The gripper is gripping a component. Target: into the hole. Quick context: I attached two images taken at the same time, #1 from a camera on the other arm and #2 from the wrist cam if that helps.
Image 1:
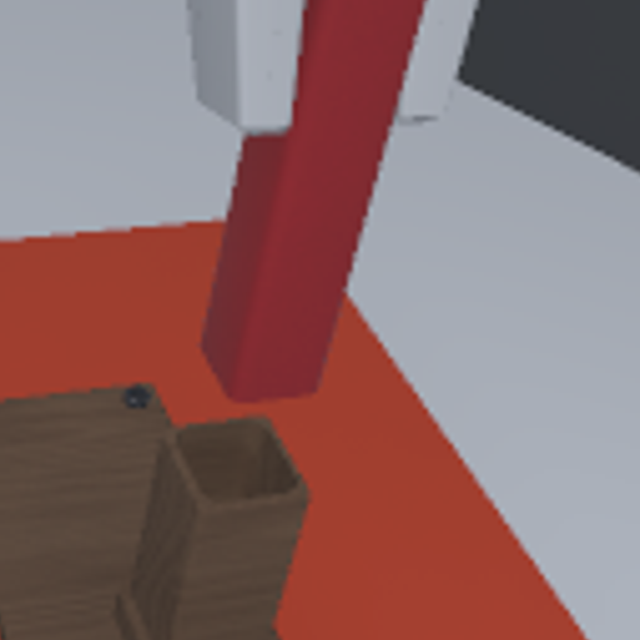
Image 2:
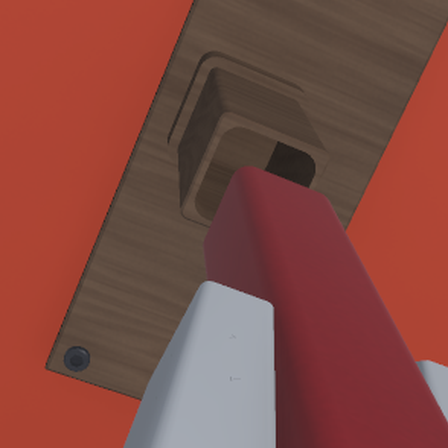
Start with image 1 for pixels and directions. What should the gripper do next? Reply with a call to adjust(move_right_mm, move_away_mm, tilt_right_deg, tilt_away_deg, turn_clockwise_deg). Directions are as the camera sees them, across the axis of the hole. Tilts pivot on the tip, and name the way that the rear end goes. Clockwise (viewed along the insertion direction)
adjust(-0.1, 0.0, 0, 1, 0)

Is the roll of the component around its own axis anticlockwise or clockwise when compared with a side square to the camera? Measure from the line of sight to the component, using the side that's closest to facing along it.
Anticlockwise
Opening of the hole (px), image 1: (235, 460)
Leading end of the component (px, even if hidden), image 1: (258, 367)
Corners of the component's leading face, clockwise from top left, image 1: (198, 342), (282, 332), (320, 394), (232, 405)
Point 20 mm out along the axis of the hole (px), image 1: (258, 364)
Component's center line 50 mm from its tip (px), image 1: (327, 82)
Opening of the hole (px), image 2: (255, 185)
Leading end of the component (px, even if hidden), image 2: (266, 226)
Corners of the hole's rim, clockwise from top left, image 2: (228, 120), (322, 159), (280, 247), (188, 212)
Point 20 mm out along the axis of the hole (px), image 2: (267, 227)
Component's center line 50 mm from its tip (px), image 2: (321, 402)
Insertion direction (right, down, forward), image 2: [-0.11, -0.35, 0.93]
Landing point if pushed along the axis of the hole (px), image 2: (254, 185)
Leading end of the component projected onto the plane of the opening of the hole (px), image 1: (235, 460)
